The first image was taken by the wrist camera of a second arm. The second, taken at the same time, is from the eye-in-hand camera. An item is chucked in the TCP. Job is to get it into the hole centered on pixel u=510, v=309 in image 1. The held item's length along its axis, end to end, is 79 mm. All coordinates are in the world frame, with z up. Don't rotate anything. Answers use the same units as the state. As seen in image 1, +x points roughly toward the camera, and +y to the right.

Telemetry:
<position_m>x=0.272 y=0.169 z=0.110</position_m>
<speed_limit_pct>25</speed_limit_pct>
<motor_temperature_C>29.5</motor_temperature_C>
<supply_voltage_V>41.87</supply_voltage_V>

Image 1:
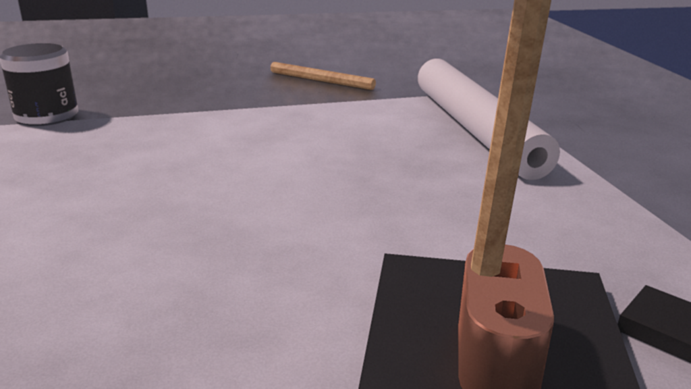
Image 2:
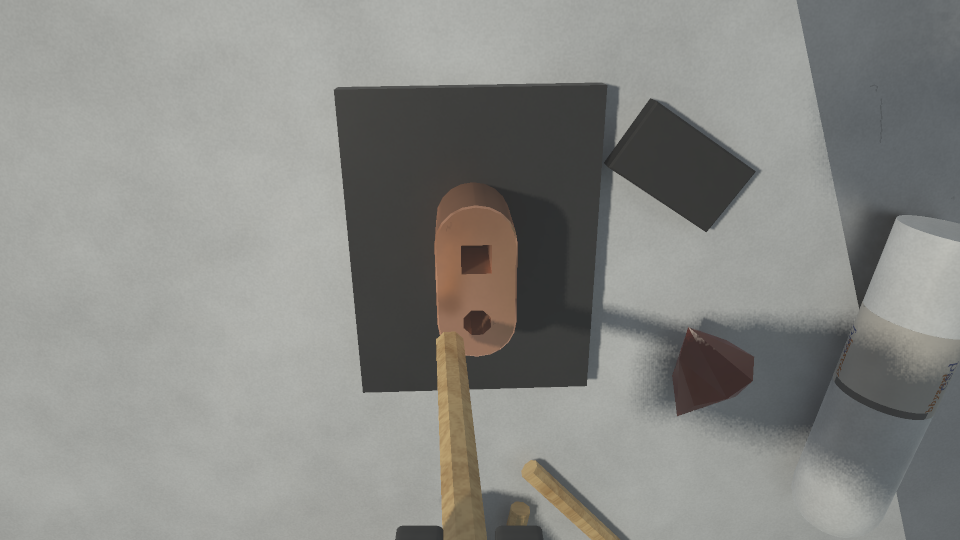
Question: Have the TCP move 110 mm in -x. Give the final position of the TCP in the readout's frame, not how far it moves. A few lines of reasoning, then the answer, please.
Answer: Now at x=0.272 y=0.169 z=0.110
Move by x=-0.110 y=0.000 z=0.000
x: 0.272 - 0.110 = 0.162
y: 0.169 + 0.000 = 0.169
z: 0.110 + 0.000 = 0.110
Answer: x=0.162 y=0.169 z=0.110
